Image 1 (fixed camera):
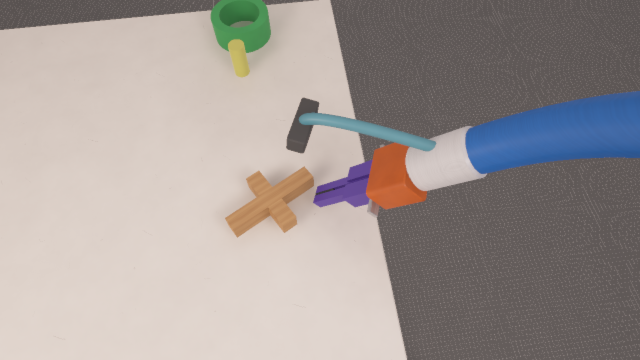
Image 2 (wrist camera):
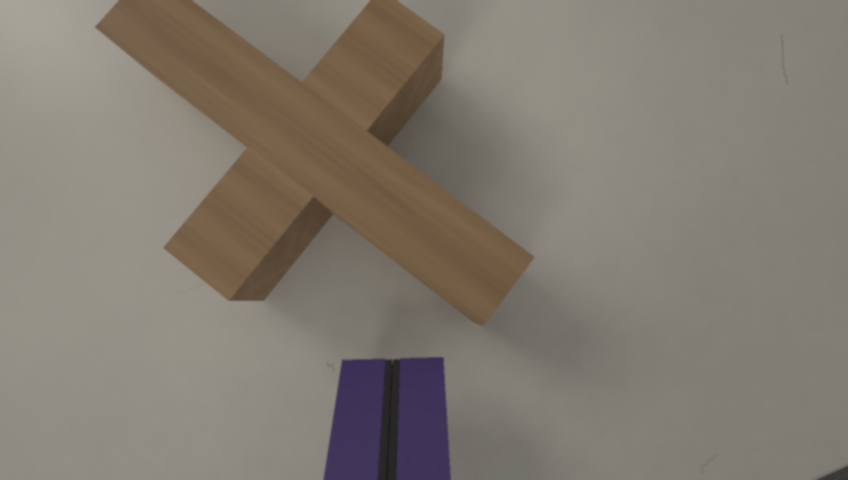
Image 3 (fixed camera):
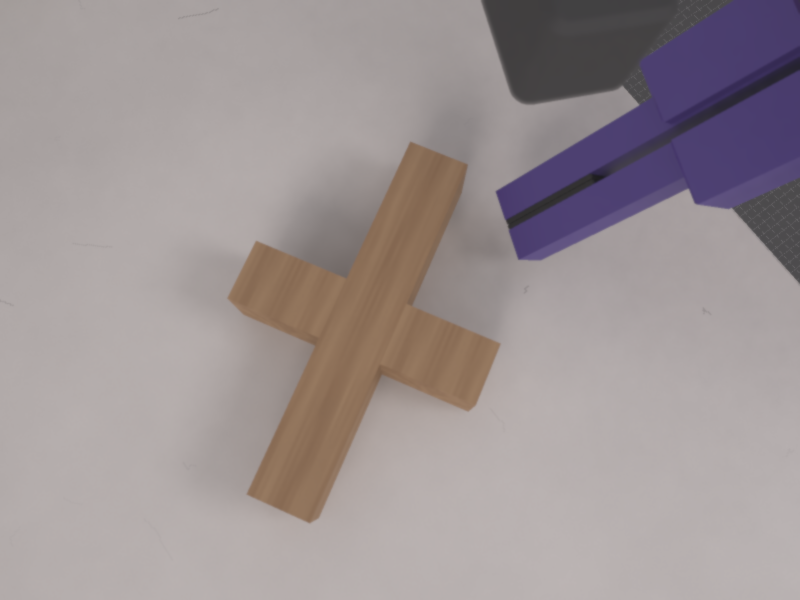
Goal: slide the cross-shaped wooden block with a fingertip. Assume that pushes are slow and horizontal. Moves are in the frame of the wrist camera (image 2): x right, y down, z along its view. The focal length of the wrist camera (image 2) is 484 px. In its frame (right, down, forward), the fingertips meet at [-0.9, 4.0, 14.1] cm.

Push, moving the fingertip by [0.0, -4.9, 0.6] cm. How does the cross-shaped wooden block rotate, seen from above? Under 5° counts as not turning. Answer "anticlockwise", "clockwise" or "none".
anticlockwise
